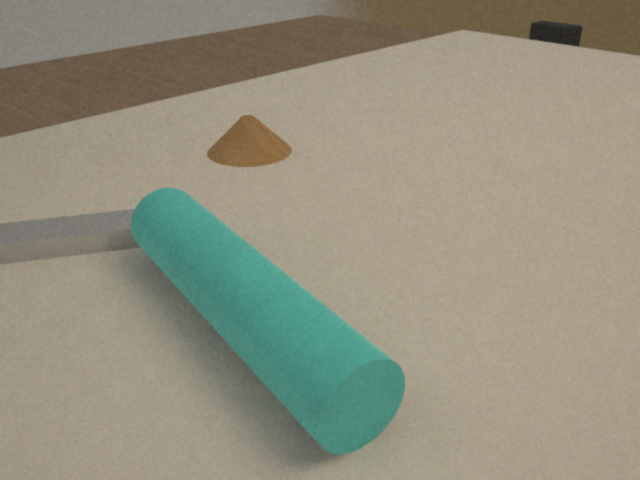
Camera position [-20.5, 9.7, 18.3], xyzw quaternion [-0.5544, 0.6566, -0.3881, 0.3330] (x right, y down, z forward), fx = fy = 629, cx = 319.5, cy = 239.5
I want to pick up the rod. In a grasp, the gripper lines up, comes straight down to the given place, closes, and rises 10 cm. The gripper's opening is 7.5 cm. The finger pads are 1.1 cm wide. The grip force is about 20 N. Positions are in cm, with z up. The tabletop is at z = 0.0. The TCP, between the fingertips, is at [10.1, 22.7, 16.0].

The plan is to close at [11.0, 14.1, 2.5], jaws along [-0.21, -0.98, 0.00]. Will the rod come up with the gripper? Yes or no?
No
